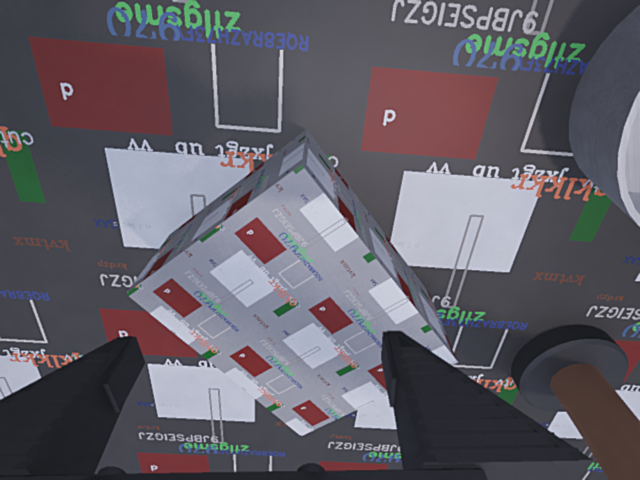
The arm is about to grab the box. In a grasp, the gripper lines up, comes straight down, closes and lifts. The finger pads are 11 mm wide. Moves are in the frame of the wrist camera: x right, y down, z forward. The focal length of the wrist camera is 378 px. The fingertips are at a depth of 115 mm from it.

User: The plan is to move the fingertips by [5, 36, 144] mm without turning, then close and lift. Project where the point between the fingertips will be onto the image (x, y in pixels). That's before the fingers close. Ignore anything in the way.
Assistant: [300, 339]

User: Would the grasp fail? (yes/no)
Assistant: yes
